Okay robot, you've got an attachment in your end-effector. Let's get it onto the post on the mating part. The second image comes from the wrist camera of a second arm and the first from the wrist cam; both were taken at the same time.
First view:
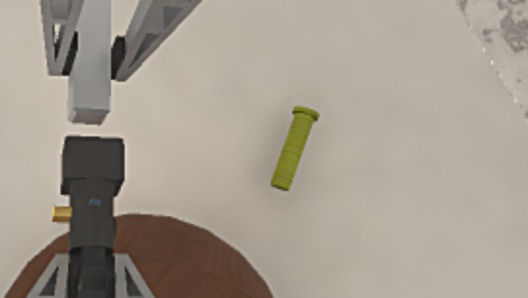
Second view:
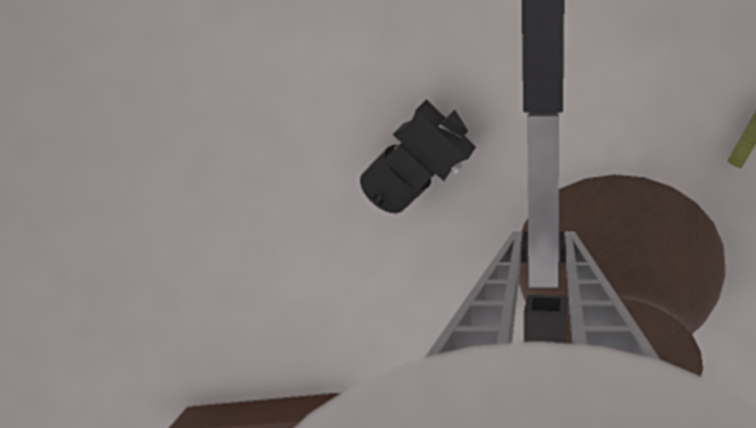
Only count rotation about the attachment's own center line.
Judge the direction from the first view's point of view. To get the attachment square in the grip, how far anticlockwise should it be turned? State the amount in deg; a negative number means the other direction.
6
